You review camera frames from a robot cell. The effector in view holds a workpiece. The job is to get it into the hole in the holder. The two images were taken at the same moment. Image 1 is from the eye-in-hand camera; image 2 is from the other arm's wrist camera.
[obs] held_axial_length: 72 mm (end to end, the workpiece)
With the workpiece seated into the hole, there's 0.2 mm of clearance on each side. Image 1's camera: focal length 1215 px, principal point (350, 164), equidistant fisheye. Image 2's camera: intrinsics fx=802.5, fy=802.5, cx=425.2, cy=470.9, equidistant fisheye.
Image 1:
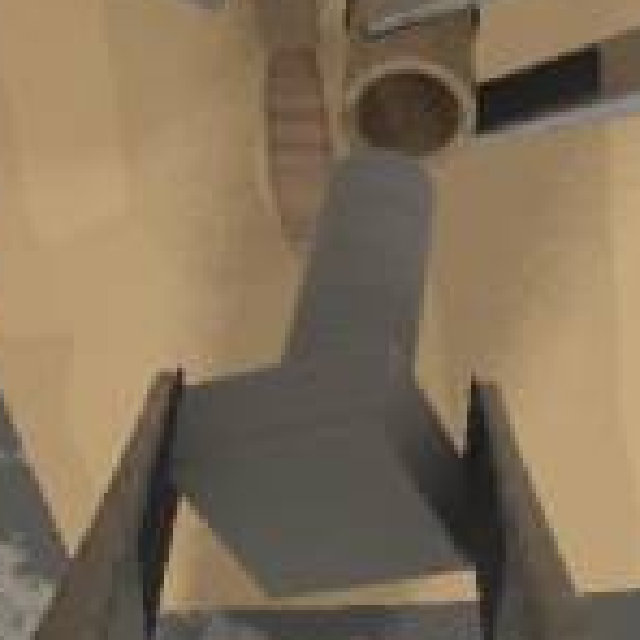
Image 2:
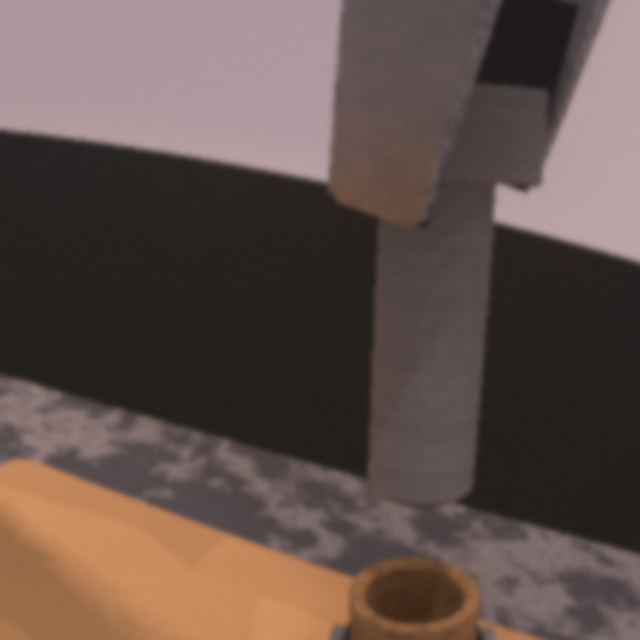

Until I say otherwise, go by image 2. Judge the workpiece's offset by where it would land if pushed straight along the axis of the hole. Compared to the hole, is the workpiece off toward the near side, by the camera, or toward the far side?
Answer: Toward the far side, 3.9 mm.

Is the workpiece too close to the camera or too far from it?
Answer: Too far

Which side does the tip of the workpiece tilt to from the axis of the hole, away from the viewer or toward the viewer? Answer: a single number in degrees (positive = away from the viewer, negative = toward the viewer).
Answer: -4

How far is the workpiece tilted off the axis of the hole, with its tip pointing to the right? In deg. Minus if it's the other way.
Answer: -2

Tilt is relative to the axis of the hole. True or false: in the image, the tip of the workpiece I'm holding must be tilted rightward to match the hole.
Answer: True
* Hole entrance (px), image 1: (407, 118)
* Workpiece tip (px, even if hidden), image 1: (382, 188)
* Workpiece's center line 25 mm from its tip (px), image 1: (364, 284)
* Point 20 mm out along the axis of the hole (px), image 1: (404, 184)
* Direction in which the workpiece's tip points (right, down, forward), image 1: [0.13, -0.58, 0.80]
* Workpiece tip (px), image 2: (419, 490)
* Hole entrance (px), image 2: (414, 590)
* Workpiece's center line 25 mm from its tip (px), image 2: (427, 359)
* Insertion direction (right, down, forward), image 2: [-0.02, 0.90, 0.44]
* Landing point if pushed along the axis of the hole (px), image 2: (417, 579)
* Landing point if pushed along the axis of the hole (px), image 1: (386, 123)

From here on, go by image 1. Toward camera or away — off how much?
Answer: 1.2 mm away from the camera.

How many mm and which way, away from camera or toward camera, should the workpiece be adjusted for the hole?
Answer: 1.2 mm toward the camera.
